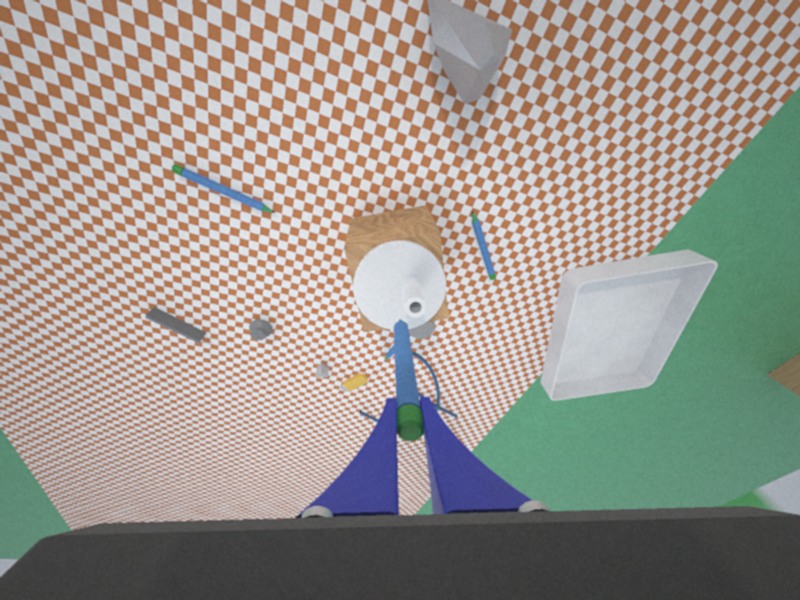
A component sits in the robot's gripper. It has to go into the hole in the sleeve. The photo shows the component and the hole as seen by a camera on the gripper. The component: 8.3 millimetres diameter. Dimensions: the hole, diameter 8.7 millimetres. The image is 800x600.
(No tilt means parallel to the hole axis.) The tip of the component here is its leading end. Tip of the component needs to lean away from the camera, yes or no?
No
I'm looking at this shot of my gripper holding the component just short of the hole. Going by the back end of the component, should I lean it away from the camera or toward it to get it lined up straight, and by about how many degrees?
Away from the camera, 4°
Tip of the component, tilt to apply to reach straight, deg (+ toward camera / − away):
4°
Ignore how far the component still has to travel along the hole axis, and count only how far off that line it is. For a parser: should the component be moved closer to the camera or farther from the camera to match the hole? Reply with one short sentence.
It should be moved farther from the camera.
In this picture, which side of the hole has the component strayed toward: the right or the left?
It has strayed toward the left.
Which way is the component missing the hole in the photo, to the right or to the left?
It's missing it to the left.
